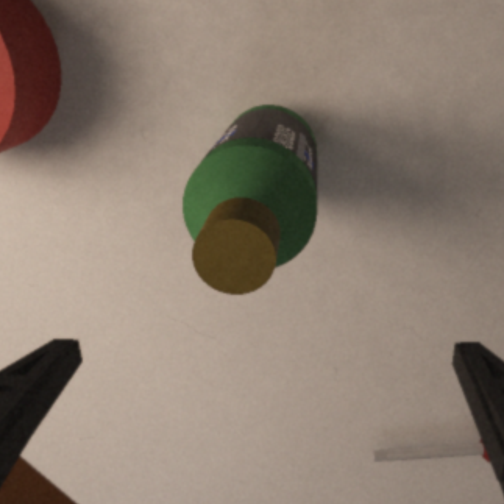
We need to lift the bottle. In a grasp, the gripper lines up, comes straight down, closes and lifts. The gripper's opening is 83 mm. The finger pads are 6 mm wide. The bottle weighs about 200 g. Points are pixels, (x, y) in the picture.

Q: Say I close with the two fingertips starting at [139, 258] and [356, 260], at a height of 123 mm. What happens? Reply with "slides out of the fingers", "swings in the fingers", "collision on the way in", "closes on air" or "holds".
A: slides out of the fingers
